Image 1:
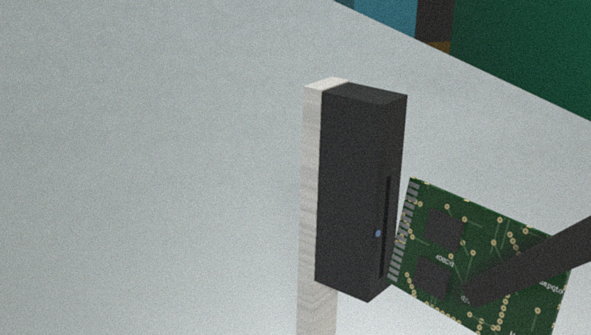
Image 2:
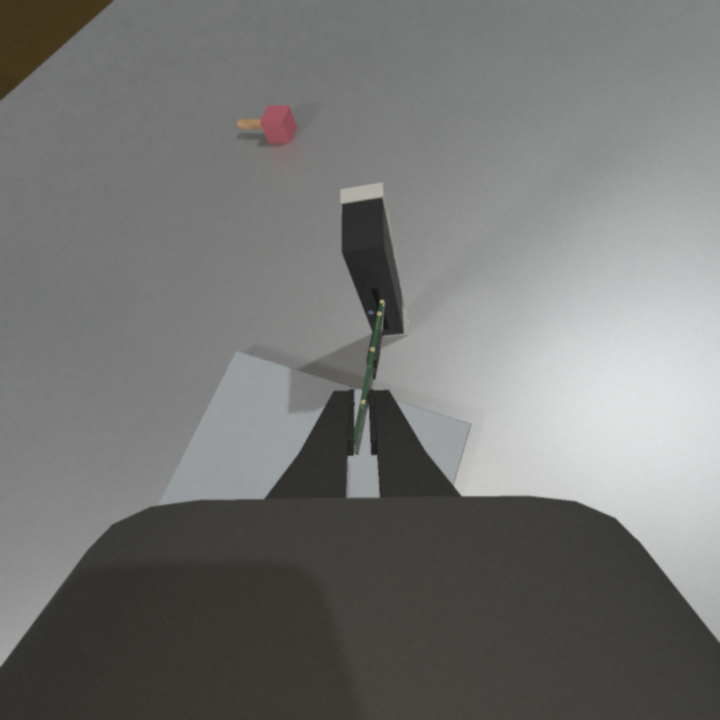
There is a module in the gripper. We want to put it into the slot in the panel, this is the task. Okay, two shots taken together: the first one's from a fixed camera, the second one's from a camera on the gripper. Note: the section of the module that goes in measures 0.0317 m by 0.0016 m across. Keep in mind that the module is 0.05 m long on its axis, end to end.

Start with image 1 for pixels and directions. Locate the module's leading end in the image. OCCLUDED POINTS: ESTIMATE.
[398, 229]
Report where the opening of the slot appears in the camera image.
[384, 228]
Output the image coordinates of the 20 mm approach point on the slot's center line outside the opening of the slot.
[448, 250]
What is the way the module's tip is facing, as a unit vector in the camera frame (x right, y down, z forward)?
[-0.64, -0.31, 0.70]
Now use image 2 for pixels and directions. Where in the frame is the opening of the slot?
[381, 310]
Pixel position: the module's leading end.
[381, 319]
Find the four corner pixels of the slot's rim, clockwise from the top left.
[370, 288], [377, 287], [389, 329], [383, 329]
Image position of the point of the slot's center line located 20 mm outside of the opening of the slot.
[382, 357]
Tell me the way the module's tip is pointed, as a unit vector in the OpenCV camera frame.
[0.19, -0.92, 0.34]
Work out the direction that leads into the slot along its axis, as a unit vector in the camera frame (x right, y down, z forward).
[-0.01, -0.92, 0.39]
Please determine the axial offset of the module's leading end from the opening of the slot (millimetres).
4.5 mm
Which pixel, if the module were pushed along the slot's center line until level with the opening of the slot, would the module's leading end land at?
[380, 309]
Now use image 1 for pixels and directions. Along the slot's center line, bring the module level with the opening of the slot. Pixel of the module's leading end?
[385, 224]
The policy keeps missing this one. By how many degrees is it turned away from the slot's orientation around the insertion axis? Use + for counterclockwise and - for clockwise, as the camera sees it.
-11°
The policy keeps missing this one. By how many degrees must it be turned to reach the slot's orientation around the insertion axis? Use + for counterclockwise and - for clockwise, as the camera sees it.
11°
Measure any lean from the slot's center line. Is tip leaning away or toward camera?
away
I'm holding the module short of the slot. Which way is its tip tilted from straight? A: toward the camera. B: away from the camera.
B
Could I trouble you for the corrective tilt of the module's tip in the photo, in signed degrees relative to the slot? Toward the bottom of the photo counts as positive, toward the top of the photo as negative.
+7°
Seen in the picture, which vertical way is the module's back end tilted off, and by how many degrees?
Down, 7°
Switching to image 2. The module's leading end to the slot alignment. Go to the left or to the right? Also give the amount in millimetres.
Right, 0.1 mm
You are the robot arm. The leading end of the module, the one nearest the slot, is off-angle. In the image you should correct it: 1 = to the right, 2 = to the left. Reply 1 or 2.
2
